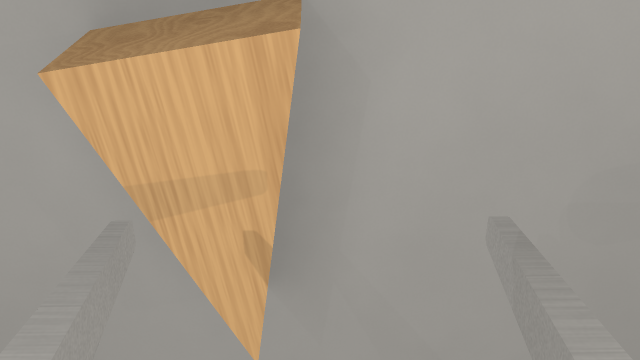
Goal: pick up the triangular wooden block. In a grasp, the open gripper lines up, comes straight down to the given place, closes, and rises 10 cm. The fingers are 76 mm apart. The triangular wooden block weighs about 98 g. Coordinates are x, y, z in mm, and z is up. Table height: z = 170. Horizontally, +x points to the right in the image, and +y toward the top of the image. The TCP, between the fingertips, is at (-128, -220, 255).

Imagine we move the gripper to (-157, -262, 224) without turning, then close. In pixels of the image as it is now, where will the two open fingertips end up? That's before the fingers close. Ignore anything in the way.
(80, 296) and (342, 293)

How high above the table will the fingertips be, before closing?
54 mm

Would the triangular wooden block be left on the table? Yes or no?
Yes

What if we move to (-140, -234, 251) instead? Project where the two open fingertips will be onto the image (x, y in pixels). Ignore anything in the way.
(96, 271) and (425, 267)

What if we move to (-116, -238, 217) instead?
(219, 209) and (486, 207)

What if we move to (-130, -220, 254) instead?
(127, 225) and (477, 222)
